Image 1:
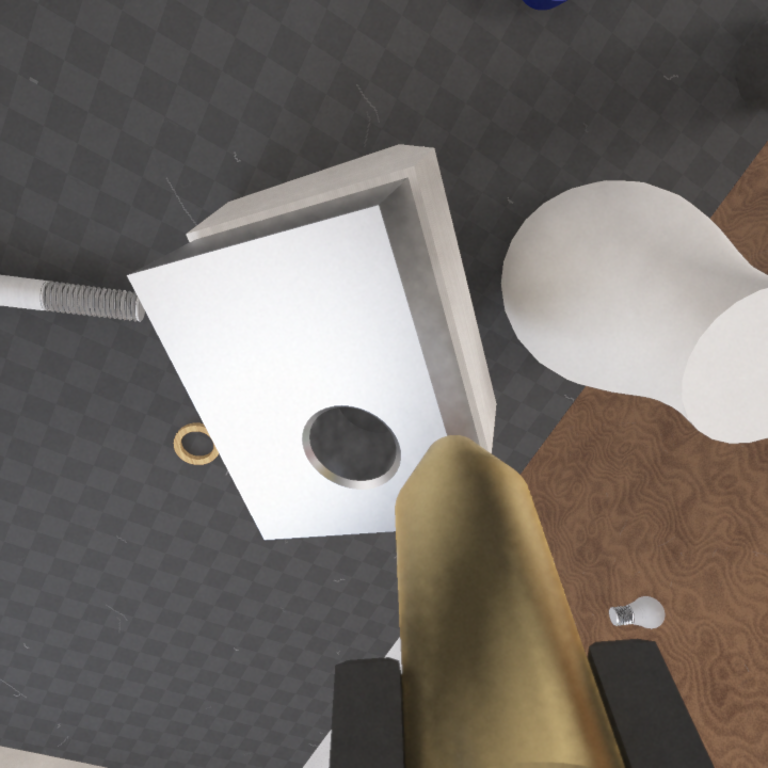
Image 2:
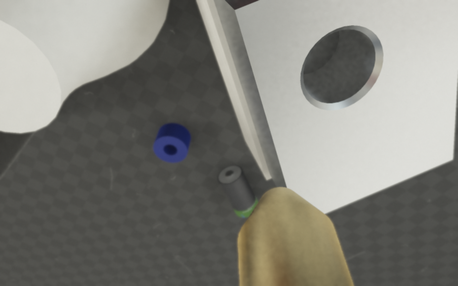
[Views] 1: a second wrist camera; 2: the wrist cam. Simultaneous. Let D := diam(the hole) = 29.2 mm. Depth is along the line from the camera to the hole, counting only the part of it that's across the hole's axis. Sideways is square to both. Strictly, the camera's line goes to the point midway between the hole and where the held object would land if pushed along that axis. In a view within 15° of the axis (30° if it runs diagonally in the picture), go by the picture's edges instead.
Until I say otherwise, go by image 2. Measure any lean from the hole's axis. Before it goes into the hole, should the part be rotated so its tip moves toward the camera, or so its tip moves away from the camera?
It should be rotated so its tip moves toward the camera.
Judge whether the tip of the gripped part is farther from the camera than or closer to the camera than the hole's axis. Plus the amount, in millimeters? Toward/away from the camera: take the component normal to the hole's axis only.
farther, 0.4 mm
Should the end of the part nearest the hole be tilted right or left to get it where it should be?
left
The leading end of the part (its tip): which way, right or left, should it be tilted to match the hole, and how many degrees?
Left, 10°
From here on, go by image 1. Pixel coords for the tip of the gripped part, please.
x=452, y=456
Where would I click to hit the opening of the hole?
x=350, y=449
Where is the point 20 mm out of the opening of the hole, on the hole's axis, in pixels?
x=331, y=490
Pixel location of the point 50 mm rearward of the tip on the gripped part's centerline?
x=491, y=664
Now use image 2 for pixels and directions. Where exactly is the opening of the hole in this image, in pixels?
x=342, y=70
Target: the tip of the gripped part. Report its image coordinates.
x=279, y=202
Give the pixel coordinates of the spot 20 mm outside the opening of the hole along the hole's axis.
x=371, y=94
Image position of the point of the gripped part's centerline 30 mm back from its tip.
x=293, y=278
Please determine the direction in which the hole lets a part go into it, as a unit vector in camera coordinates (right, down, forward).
[-0.25, -0.53, 0.81]
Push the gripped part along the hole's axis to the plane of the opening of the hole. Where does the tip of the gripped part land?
x=249, y=147
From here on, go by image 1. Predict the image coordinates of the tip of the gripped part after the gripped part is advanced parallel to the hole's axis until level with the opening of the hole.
x=466, y=386
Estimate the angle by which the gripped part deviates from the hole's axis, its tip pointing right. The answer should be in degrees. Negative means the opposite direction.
-14
